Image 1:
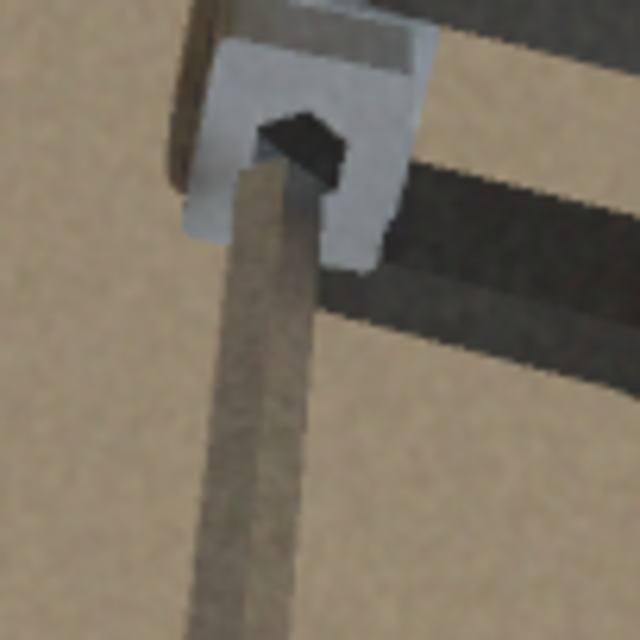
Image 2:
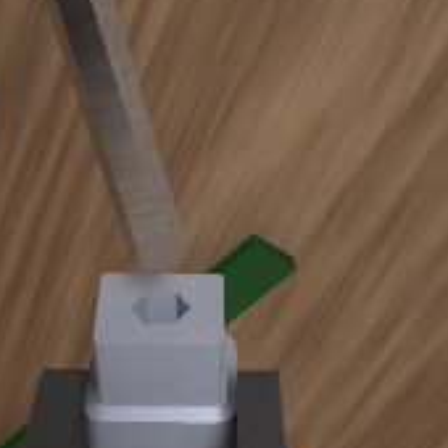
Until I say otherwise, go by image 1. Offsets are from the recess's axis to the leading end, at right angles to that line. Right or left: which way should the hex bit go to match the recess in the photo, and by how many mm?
Right, 1 mm
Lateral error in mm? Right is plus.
-1 mm
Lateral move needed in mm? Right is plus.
1 mm
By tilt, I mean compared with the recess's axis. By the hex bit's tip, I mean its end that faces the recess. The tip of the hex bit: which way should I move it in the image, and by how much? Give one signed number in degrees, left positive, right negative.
1.7°
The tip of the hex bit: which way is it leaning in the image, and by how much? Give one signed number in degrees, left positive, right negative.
-1.7°
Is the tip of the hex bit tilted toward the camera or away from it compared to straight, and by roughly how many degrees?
Toward the camera, 13.2°
